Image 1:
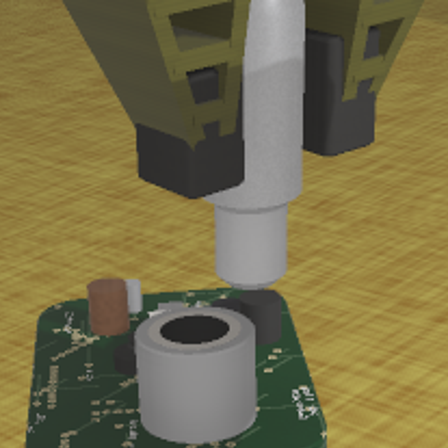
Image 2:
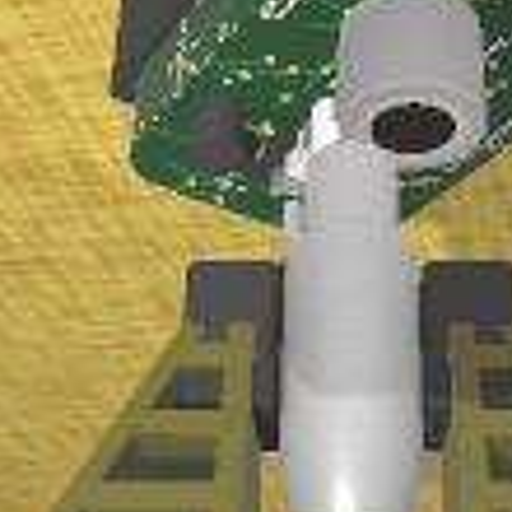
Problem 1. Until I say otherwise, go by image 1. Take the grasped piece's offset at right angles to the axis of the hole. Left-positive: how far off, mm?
-9 mm
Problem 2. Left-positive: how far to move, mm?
9 mm
